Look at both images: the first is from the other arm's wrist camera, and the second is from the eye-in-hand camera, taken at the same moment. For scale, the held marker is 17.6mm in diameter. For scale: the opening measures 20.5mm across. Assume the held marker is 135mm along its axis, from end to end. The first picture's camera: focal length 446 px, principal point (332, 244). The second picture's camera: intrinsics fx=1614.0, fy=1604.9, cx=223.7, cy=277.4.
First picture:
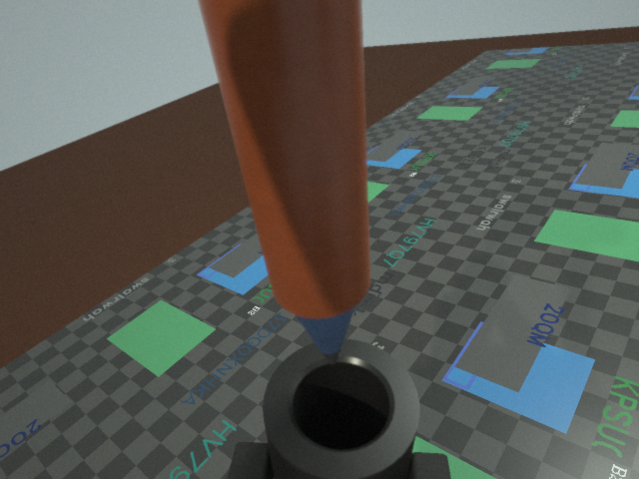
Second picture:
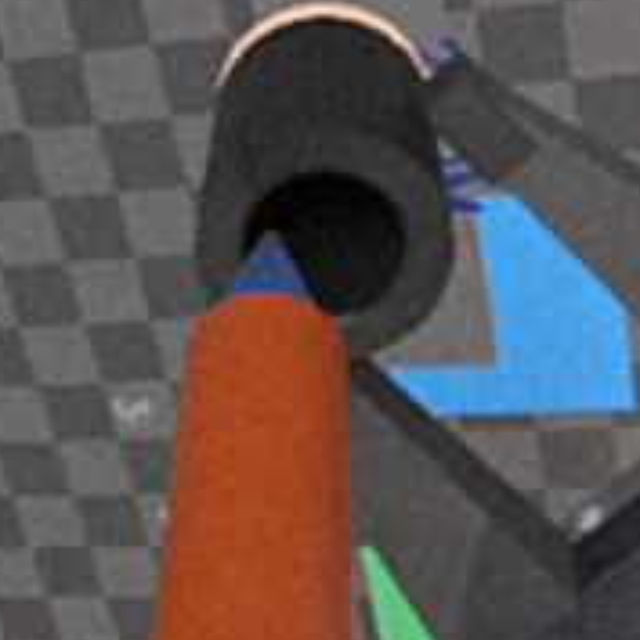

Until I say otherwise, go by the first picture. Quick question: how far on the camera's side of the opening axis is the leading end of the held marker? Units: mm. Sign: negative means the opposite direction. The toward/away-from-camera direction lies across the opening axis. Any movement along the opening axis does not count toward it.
-7.0
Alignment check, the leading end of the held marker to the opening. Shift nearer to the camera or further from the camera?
nearer
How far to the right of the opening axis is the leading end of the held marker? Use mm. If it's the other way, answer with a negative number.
-1.8
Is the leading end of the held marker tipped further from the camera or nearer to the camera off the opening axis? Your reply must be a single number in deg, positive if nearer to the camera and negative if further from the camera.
-4
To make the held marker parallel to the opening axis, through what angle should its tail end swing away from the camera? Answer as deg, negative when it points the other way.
4
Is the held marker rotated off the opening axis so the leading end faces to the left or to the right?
right
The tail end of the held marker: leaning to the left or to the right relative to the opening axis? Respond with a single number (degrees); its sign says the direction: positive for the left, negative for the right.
4
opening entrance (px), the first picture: (341, 399)
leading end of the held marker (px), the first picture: (332, 360)
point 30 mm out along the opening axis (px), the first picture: (342, 297)
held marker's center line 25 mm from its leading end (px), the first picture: (321, 281)
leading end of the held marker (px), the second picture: (270, 238)
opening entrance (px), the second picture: (323, 249)
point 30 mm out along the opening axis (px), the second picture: (323, 369)
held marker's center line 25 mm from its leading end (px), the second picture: (265, 356)
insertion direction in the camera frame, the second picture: [0.05, -0.45, 0.89]
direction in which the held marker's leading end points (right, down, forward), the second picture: [0.05, -0.54, 0.84]
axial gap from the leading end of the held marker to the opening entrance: 3.8 mm
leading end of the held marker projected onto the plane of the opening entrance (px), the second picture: (271, 225)
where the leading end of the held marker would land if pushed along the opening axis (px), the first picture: (332, 371)
